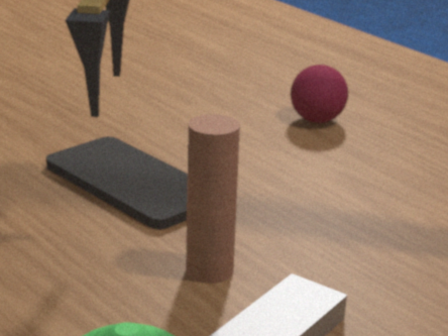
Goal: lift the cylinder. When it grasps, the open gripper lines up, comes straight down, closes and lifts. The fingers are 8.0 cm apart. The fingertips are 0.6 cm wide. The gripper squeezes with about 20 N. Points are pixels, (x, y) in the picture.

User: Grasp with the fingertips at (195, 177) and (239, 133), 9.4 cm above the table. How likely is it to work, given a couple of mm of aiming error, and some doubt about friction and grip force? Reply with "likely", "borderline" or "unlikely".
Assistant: likely
